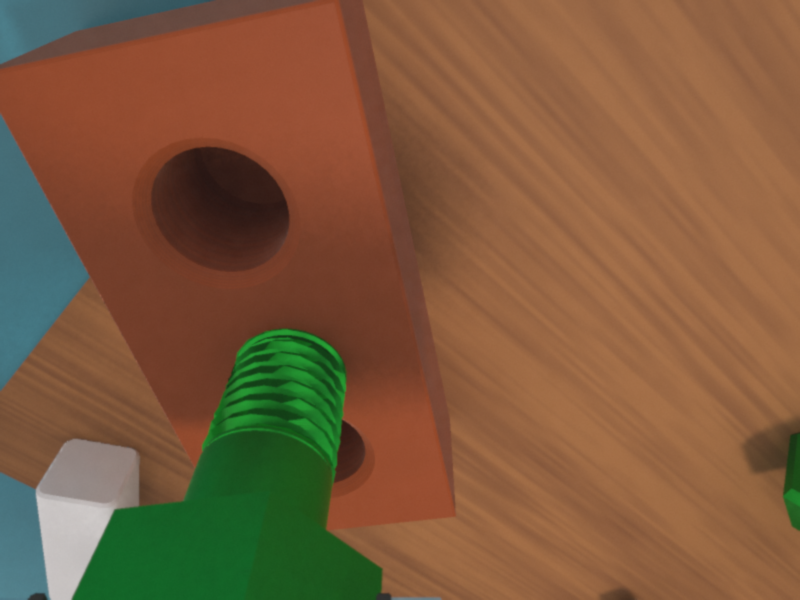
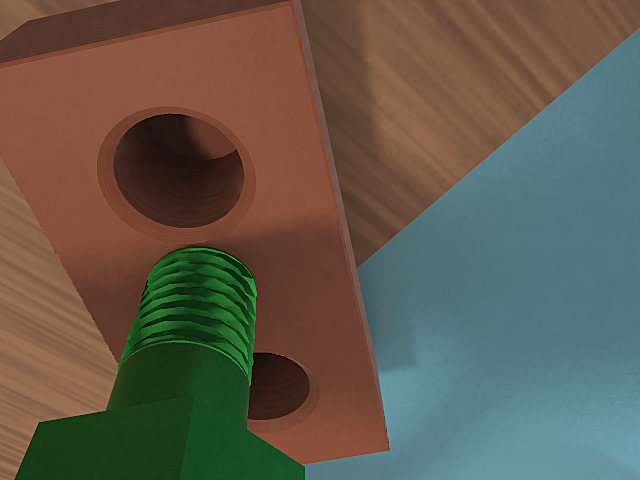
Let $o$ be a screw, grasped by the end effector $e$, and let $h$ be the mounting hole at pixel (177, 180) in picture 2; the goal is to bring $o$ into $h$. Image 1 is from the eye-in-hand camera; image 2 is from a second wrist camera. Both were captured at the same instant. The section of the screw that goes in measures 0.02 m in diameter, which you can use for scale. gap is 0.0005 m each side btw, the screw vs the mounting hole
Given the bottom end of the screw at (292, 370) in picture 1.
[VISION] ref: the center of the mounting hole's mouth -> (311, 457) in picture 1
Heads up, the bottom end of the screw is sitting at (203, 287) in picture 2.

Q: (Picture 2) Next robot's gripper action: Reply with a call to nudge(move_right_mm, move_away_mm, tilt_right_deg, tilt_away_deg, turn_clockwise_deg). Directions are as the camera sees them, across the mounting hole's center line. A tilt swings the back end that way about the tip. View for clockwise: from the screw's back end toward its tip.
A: nudge(-8.3, -20.4, 0, 0, 0)

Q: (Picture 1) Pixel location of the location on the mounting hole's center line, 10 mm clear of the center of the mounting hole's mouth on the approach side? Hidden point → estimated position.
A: (303, 499)

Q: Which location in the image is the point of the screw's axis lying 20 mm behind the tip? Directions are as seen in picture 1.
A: (270, 458)

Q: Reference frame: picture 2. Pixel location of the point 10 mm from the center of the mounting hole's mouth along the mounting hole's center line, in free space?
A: (166, 213)

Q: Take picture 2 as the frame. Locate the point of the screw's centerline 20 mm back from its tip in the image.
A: (187, 370)

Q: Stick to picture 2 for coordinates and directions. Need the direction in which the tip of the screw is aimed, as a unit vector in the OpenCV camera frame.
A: [-0.05, -0.56, 0.83]

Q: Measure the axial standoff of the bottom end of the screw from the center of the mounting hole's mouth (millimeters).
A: 0.1

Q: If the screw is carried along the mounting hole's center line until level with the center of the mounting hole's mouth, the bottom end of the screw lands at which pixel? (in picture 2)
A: (203, 287)

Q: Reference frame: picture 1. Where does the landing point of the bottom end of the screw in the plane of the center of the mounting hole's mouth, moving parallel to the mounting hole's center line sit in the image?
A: (292, 370)
